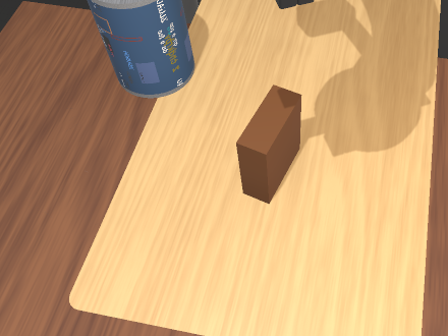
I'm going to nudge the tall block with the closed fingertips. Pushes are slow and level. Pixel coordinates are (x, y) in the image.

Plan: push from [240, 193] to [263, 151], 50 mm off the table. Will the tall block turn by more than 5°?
No.
